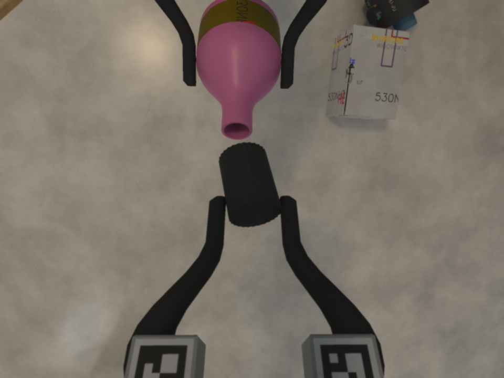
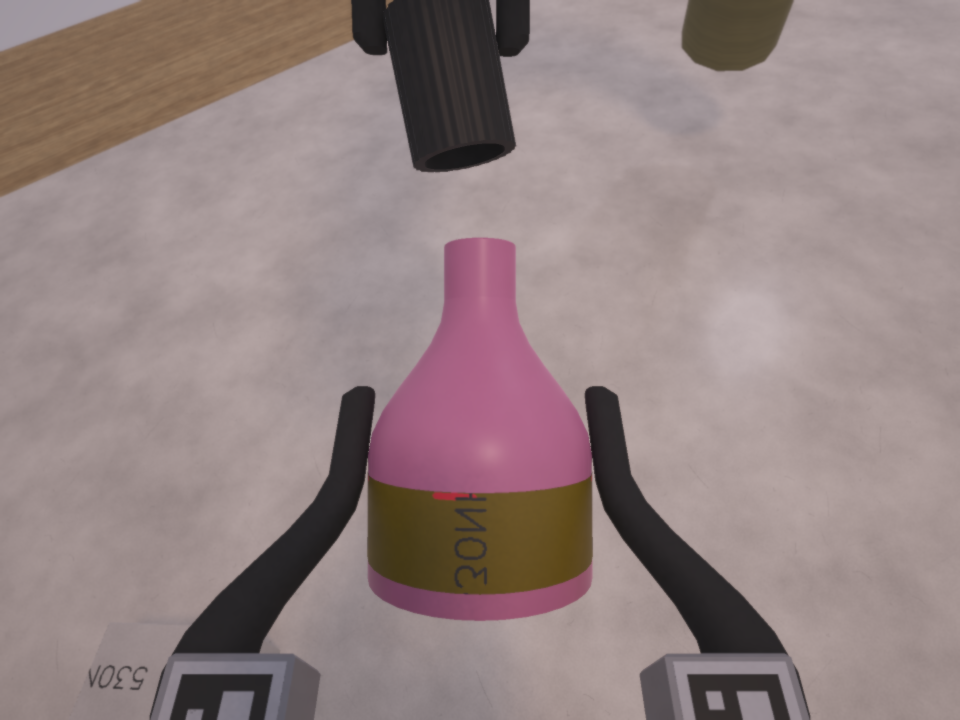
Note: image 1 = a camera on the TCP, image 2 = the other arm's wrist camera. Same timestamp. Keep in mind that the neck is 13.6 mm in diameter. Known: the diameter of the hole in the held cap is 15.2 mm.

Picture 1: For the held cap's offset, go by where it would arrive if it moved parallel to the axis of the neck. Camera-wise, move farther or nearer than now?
Farther
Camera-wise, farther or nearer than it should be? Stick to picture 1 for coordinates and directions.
Nearer
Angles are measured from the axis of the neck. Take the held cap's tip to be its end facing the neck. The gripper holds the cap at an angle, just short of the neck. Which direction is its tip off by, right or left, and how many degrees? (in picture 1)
Left, 11 degrees
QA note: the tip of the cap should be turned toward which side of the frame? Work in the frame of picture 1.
Right
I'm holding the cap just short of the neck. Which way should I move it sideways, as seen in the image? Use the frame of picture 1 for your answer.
Left.
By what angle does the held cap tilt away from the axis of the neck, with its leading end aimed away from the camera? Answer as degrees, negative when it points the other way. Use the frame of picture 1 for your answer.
7
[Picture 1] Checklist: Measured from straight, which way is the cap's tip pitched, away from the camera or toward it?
The tip is pitched 7° away from the camera.
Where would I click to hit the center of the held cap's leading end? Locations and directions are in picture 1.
(242, 158)
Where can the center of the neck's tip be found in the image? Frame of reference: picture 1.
(236, 131)
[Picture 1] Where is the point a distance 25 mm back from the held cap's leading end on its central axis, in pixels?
(255, 212)
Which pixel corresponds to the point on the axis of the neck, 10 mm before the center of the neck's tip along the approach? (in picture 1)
(236, 150)
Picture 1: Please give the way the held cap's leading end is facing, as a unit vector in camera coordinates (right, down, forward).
[-0.20, -0.83, 0.52]
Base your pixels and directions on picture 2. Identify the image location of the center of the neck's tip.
(480, 245)
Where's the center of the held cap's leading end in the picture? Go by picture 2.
(464, 157)
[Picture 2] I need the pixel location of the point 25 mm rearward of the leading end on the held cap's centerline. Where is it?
(437, 16)
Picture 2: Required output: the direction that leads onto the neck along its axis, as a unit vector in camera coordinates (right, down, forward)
[0.00, 1.00, -0.01]
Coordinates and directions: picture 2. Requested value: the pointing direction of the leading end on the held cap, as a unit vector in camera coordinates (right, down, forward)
[0.20, 0.97, 0.11]
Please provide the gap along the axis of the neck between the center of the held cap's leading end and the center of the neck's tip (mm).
16 mm
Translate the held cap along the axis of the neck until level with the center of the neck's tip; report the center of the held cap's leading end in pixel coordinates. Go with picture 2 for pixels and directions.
(464, 241)
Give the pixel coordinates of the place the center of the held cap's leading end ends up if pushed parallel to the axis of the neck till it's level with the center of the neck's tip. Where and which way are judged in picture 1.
(243, 126)
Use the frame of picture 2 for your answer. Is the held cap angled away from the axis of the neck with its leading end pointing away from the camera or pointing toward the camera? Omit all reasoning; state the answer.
Away
